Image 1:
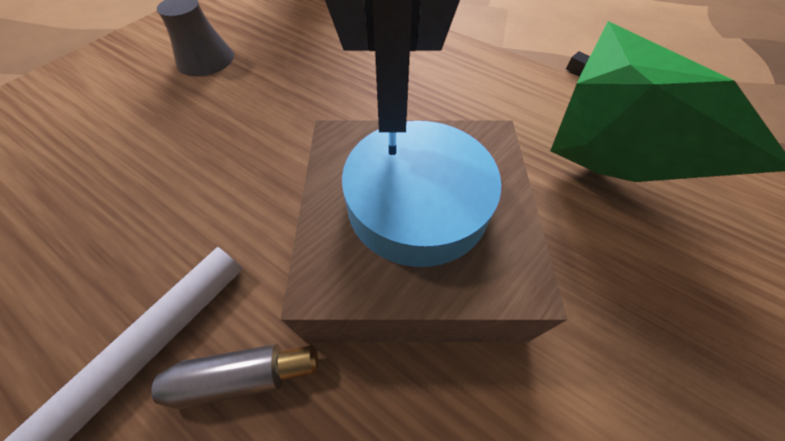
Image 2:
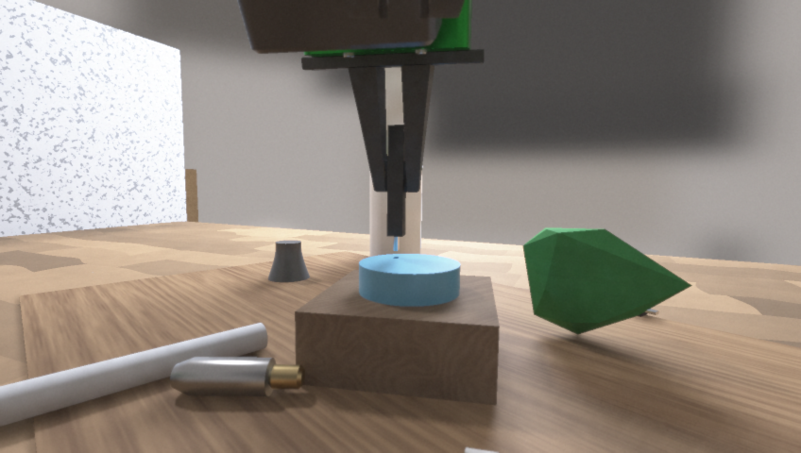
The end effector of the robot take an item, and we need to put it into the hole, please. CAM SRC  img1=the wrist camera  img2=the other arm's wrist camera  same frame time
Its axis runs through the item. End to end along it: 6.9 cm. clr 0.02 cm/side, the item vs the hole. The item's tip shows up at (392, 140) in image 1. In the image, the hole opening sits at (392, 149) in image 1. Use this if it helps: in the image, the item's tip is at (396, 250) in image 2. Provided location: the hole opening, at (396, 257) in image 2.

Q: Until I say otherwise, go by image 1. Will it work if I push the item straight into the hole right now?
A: Yes. It's lined up and straight, so guide it straight in.
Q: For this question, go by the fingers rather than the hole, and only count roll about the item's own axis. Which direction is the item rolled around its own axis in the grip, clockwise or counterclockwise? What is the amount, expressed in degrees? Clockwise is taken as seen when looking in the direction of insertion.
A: 0 degrees
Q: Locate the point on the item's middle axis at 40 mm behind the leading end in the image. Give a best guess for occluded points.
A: (392, 21)
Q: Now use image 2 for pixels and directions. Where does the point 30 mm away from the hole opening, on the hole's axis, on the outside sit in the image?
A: (396, 204)
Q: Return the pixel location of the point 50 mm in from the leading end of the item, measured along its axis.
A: (397, 161)
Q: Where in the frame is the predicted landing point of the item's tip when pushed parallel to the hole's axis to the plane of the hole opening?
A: (396, 257)
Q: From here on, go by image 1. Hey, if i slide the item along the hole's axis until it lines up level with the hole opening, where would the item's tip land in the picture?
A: (392, 149)
